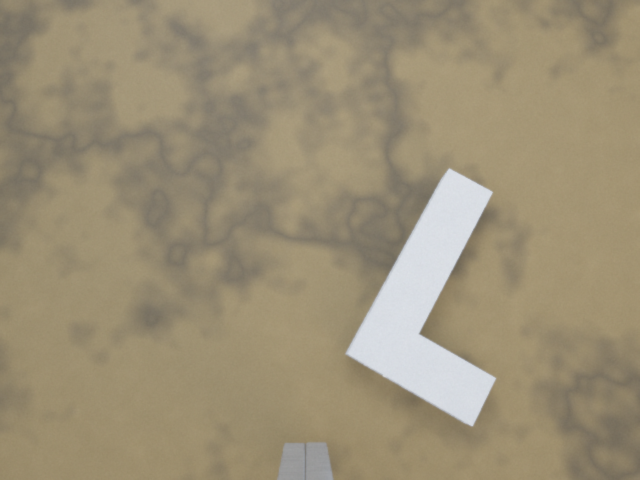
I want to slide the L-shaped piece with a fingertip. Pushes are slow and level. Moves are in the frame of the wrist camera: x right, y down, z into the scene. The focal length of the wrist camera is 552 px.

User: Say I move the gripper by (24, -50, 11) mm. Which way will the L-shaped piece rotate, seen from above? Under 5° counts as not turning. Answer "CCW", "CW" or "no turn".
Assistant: CW
